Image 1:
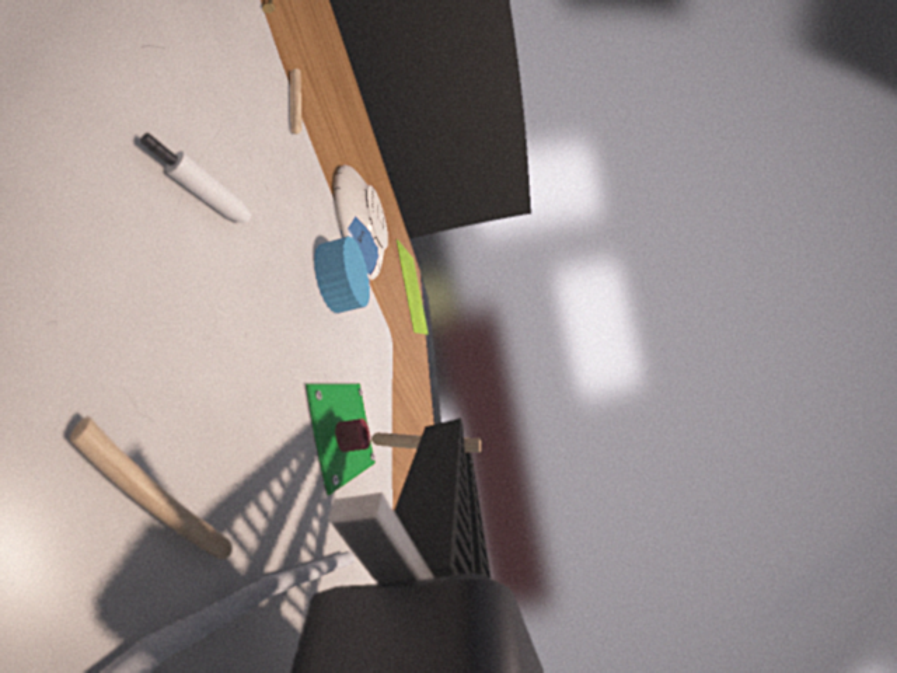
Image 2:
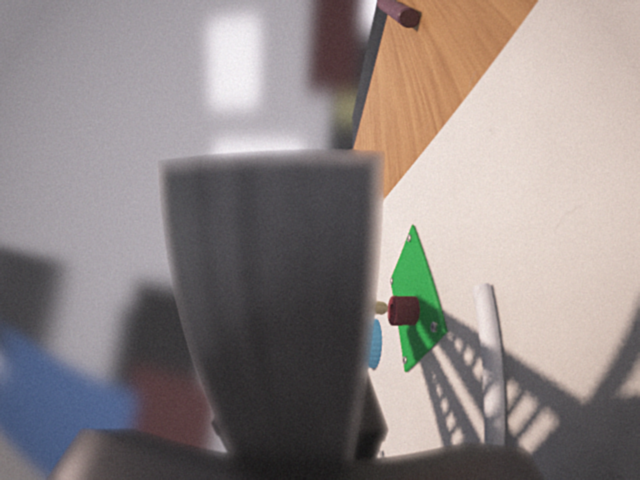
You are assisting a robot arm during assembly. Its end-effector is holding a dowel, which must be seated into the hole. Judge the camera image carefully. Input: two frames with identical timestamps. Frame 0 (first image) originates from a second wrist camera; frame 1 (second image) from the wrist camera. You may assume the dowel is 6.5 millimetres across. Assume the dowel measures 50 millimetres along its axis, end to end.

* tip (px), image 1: (371, 438)
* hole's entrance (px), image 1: (365, 433)
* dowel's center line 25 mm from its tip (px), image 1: (424, 442)
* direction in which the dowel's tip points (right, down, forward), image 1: [-0.99, -0.01, 0.14]
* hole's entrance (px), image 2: (391, 310)
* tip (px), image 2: (387, 308)
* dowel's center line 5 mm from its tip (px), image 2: (378, 307)
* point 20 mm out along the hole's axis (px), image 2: (351, 309)
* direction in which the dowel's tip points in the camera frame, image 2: [0.96, 0.20, 0.20]
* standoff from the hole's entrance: 3.0 mm
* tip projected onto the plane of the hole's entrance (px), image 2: (393, 308)
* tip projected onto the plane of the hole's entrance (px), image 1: (365, 439)
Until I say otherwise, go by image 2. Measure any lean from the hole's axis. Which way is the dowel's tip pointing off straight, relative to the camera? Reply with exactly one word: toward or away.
away
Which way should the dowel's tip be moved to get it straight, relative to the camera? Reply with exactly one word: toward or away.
toward
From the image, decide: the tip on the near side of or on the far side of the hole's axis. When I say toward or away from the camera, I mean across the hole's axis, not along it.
near side
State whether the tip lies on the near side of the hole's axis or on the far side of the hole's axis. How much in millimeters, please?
2.5 mm to the near side
